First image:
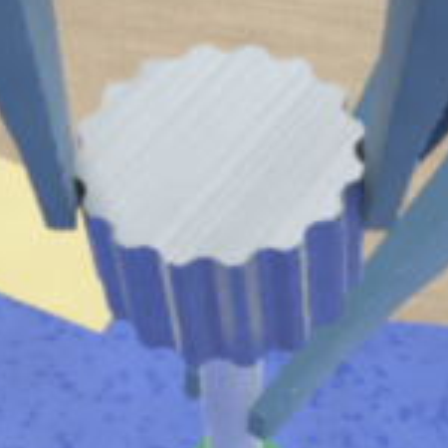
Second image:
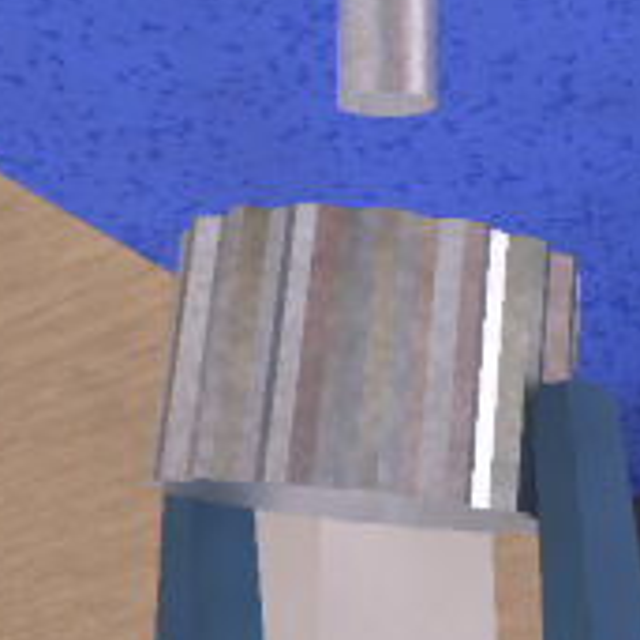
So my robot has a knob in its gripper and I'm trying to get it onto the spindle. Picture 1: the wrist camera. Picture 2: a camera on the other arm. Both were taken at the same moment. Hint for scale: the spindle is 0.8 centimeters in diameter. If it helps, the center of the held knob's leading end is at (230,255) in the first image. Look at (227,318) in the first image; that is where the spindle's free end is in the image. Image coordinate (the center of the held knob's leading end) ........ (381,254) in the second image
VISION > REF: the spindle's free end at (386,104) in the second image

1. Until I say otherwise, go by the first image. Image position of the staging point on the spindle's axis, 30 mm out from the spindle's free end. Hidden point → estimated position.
(219,174)

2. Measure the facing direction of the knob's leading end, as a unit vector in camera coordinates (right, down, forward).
[0.06, 0.61, 0.79]

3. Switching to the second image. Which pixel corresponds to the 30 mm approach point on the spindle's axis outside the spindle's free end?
(383,504)

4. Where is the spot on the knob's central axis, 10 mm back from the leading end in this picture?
(367,389)

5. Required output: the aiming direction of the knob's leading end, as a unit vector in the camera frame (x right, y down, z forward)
[0.10, -0.91, 0.40]

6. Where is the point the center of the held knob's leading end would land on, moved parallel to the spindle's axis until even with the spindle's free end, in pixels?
(382,99)

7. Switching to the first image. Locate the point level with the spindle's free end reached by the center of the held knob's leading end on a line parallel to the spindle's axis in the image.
(232,307)

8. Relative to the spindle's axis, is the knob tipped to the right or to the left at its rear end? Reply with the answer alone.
left

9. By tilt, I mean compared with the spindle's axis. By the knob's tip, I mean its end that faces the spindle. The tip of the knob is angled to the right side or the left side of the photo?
It is angled to the right side.

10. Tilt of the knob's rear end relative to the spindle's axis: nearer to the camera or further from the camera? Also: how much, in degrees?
5° further

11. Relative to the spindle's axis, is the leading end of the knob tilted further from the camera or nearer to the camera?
nearer

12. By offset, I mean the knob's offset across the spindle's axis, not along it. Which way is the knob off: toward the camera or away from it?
Away from the camera, 1 mm.

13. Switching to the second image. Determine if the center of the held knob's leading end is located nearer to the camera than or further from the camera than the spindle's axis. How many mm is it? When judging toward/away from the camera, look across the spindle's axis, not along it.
2 mm nearer

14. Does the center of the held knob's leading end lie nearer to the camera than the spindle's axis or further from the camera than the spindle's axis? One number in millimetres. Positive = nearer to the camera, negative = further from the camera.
2
